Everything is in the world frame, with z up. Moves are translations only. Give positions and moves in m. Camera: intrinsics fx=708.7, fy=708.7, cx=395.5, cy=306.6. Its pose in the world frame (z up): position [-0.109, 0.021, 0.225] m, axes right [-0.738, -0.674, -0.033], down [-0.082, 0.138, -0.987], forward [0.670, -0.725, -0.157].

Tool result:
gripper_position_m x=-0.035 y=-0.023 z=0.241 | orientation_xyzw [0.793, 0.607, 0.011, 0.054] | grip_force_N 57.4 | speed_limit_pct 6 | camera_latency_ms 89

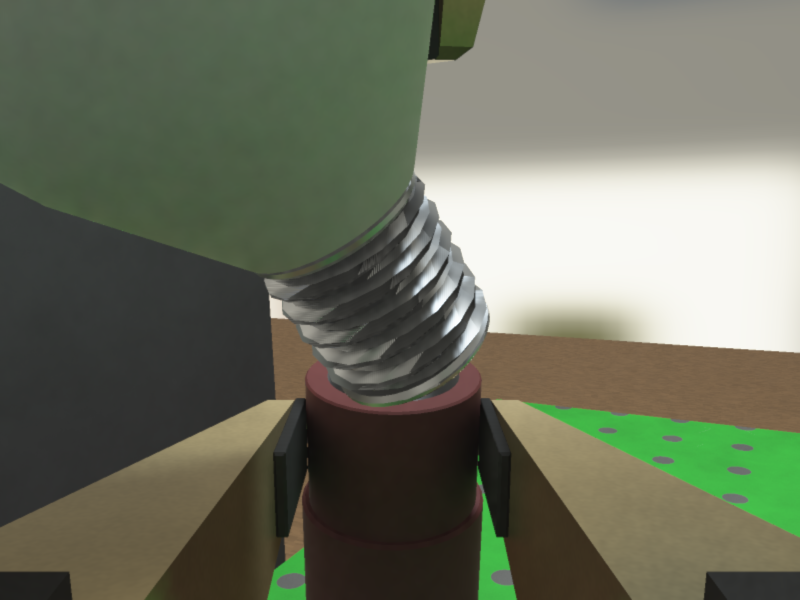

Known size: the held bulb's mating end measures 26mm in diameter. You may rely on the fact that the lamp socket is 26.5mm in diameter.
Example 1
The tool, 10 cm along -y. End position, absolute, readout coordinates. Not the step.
x=-0.035 y=-0.123 z=0.241
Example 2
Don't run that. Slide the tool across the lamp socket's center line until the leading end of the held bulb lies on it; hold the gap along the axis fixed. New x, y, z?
x=-0.011 y=-0.045 z=0.246
